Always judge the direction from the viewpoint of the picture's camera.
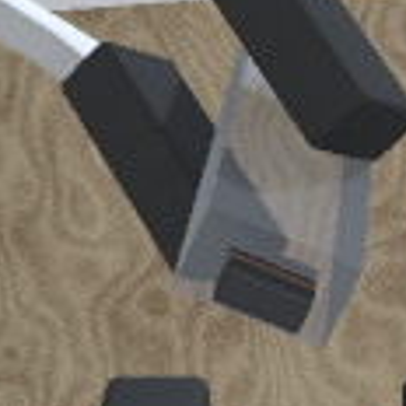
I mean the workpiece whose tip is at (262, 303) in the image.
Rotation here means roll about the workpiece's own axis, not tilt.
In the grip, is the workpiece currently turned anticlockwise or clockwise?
Anticlockwise
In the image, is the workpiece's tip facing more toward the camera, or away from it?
Toward
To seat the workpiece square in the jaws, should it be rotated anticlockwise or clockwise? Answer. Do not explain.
Clockwise
